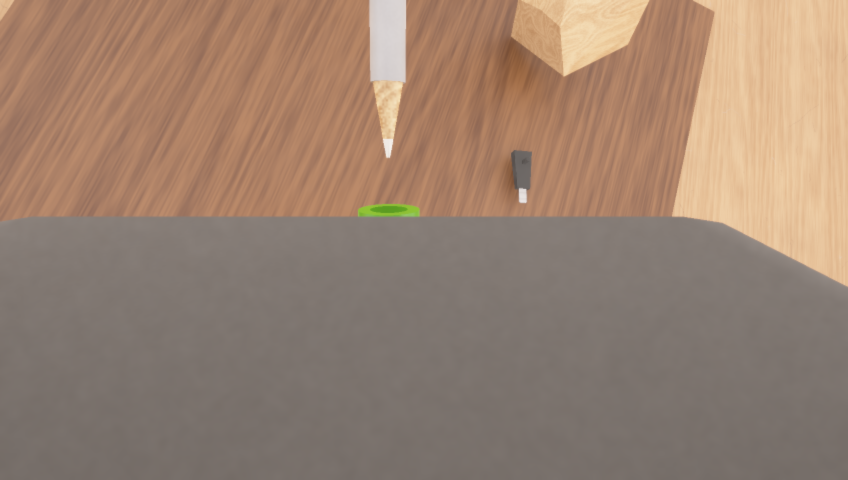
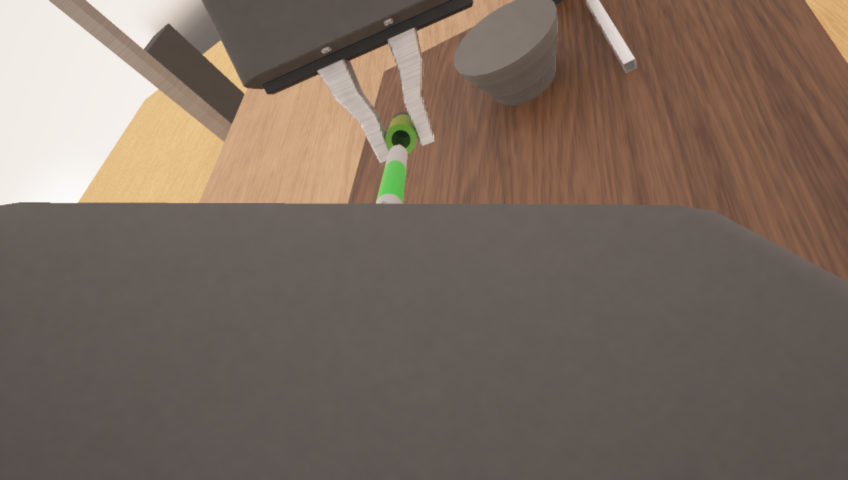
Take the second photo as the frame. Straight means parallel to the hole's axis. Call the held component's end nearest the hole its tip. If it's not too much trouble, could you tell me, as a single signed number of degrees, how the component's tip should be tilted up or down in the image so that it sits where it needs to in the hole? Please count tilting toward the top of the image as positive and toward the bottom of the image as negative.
-2°
